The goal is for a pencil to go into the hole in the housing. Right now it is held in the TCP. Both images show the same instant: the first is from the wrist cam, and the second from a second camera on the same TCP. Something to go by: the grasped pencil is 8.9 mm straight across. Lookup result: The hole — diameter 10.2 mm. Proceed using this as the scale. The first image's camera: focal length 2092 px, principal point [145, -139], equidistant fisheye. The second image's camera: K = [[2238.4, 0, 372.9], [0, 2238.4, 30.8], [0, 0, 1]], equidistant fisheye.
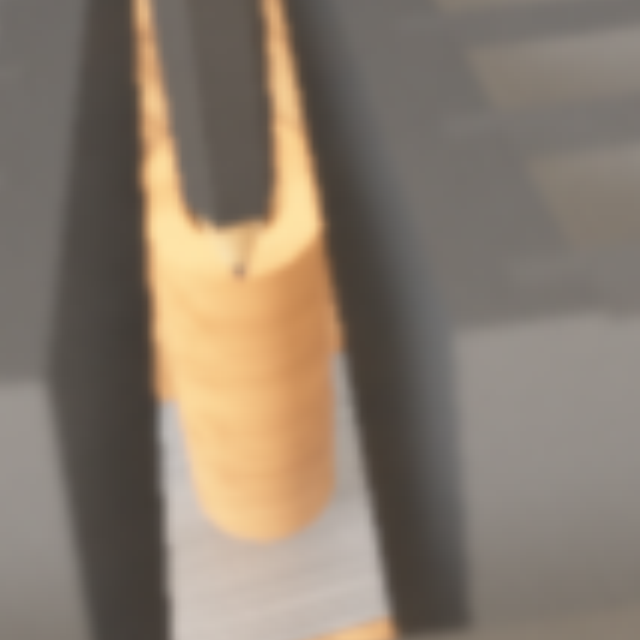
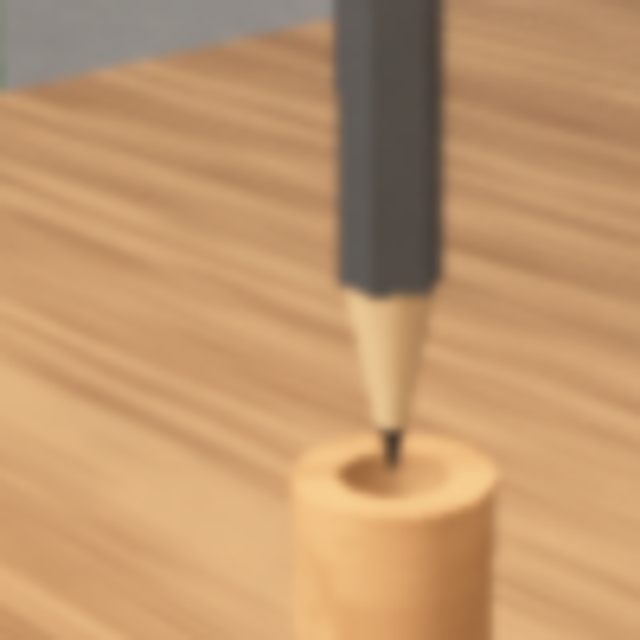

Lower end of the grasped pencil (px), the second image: [392, 467]
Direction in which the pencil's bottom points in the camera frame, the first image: [0.09, 0.61, 0.79]
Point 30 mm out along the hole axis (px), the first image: [212, 26]
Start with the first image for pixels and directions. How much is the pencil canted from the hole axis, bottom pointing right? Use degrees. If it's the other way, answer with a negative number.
0.0
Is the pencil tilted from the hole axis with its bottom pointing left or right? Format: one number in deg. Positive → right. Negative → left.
0.0
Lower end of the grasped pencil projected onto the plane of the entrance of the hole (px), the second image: [393, 532]
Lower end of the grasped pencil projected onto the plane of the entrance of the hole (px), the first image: [243, 303]
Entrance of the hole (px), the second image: [393, 474]
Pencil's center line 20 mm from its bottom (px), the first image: [227, 169]
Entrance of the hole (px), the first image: [232, 195]
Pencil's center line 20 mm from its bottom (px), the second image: [390, 244]
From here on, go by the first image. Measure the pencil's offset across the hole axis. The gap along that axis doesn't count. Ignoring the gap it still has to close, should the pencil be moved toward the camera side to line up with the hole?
No
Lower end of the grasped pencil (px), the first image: [240, 275]
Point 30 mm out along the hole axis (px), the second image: [390, 155]
